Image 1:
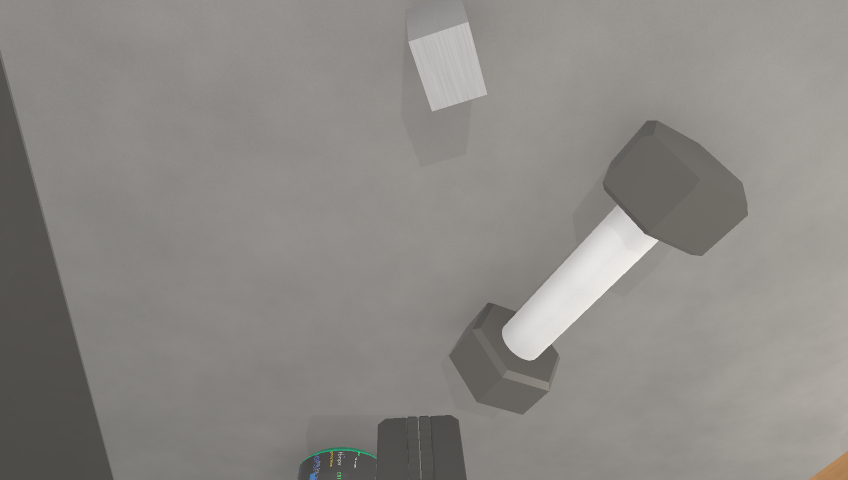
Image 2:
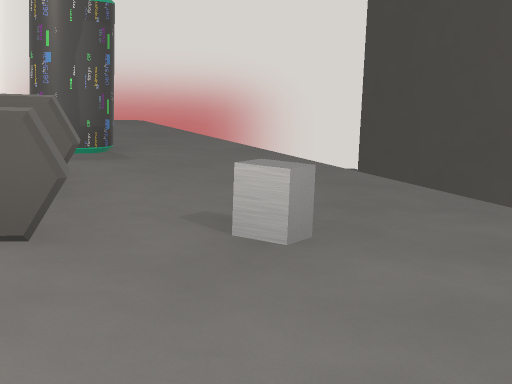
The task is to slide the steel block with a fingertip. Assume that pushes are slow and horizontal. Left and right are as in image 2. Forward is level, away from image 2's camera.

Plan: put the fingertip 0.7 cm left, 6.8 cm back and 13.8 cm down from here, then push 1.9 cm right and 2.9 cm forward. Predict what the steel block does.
It slides, and turns counterclockwise by about 50° (seen from above).
